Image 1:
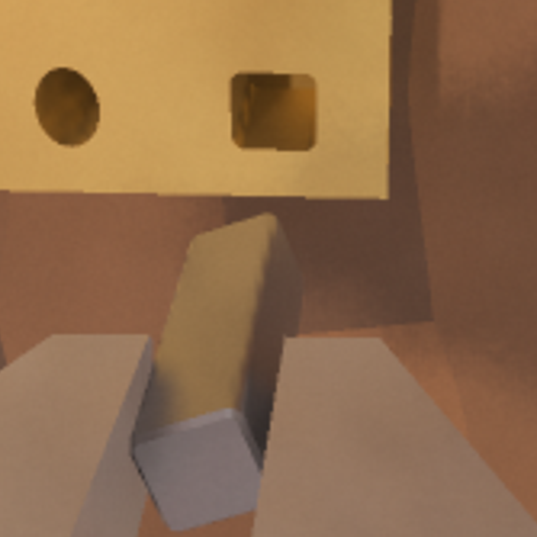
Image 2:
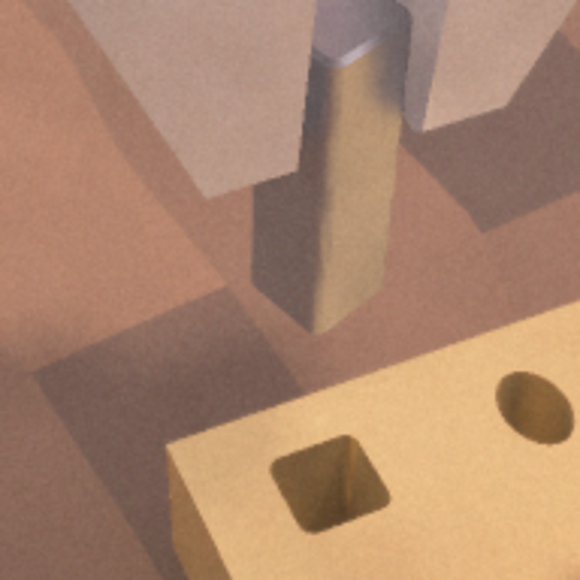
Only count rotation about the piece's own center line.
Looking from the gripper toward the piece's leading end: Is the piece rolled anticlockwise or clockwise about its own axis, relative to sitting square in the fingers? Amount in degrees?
20 deg anticlockwise
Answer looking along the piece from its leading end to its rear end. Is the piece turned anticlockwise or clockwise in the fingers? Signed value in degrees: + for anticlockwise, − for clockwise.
-20
